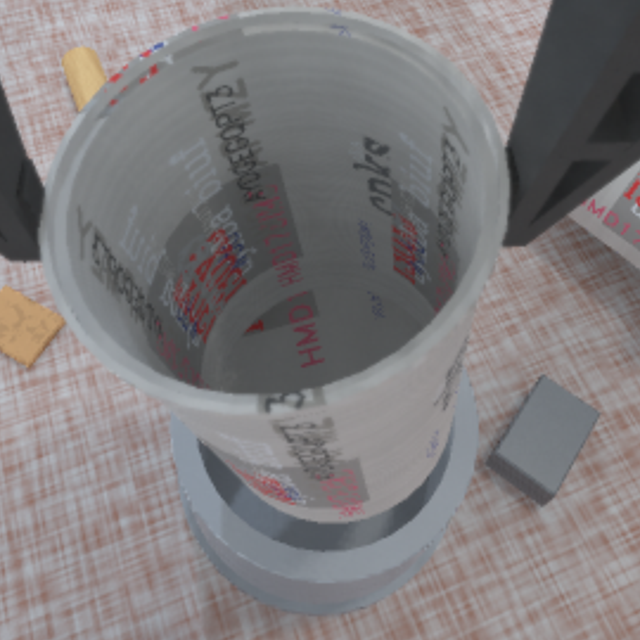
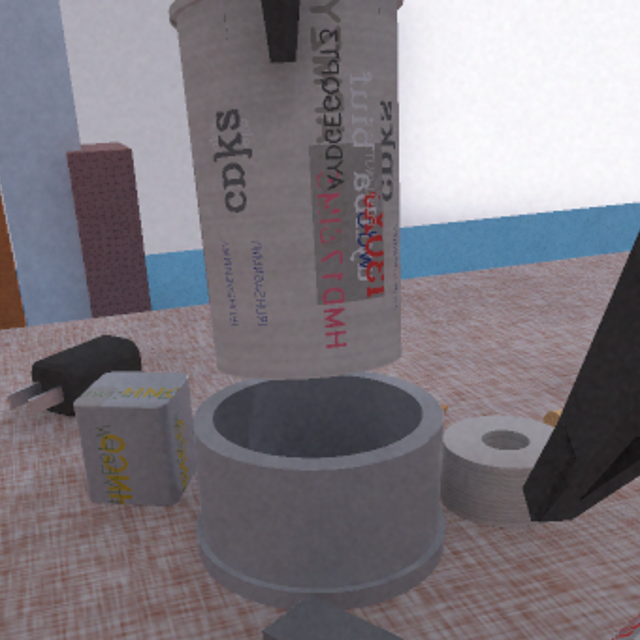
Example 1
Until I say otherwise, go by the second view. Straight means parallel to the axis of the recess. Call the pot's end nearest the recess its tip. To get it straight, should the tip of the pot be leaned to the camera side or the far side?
Lean it 9° to the far side.
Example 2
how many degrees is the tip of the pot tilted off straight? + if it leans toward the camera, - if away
+9°
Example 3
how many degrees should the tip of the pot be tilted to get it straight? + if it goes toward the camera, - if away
-9°
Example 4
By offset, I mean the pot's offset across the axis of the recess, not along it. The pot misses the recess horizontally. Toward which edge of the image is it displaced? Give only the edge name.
left
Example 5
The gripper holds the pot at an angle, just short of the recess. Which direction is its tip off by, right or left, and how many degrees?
Right, 2 degrees
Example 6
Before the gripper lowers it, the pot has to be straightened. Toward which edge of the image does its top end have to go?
Right
